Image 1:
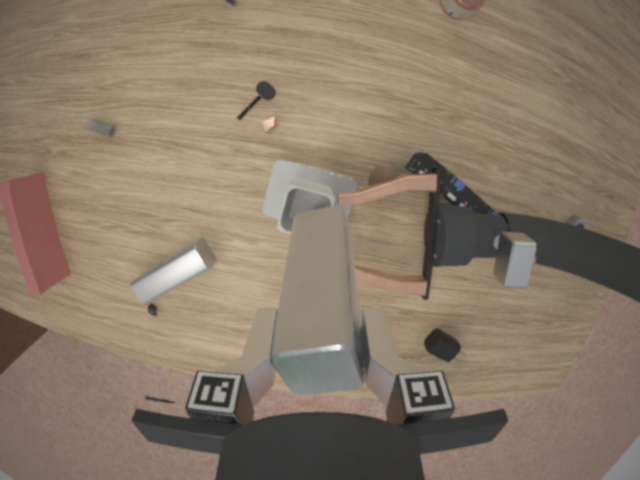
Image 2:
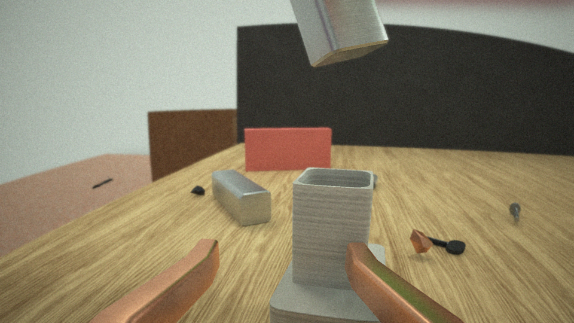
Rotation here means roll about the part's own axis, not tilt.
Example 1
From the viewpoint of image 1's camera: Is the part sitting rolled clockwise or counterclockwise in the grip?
Counterclockwise
